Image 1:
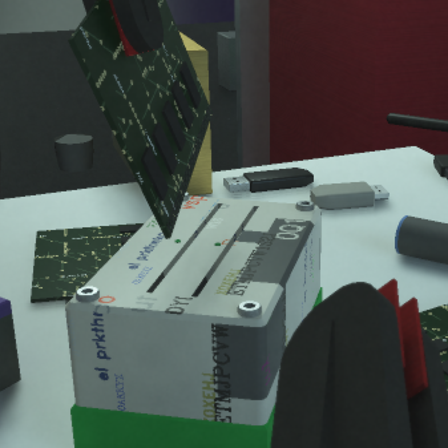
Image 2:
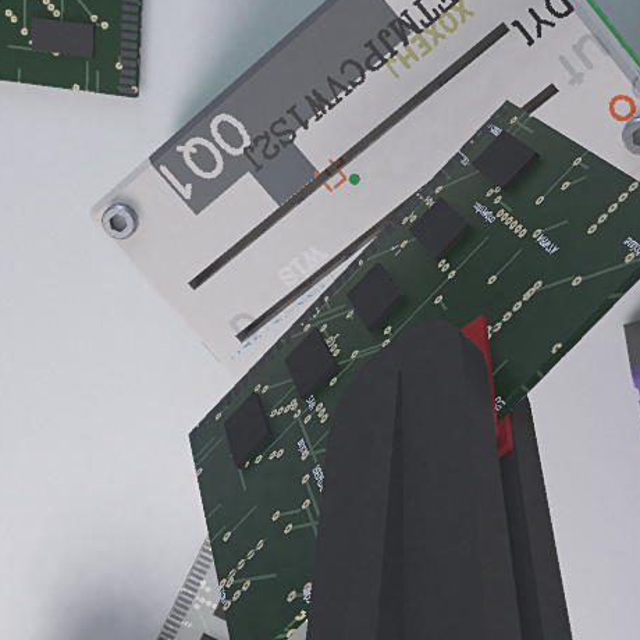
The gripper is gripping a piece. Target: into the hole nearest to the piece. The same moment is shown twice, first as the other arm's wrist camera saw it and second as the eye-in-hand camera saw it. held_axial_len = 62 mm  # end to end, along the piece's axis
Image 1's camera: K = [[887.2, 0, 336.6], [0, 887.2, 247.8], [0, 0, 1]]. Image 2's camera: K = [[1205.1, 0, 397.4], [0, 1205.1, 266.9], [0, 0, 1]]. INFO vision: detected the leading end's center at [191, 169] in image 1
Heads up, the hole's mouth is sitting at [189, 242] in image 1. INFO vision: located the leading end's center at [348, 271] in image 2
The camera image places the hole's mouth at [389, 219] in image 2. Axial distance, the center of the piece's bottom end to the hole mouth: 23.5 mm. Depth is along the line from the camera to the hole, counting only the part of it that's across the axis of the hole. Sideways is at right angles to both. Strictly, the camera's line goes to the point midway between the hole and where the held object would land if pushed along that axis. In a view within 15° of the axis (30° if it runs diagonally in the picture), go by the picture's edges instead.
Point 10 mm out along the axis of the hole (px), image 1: [187, 213]
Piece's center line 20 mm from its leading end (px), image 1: [167, 115]
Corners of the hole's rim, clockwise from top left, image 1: [217, 204], [222, 204], [153, 291], [147, 290]
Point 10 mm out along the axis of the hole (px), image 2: [381, 235]
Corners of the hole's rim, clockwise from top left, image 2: [239, 331], [546, 87], [553, 96], [246, 339]
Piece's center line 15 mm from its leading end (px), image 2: [369, 304]
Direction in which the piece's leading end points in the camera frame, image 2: [-0.25, -0.33, 0.91]
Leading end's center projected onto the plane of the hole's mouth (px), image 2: [368, 232]
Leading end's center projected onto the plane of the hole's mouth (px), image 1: [194, 237]
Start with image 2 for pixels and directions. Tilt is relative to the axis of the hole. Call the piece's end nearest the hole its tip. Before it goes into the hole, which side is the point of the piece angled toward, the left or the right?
It's angled toward the left.
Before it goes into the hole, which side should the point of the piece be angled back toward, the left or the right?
It should be angled back toward the right.
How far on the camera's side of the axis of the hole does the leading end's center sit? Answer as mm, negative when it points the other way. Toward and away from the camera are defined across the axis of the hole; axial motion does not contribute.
-4
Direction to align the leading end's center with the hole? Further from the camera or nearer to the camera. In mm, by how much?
4 mm nearer
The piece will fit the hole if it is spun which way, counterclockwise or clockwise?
clockwise
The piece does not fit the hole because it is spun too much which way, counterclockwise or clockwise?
counterclockwise
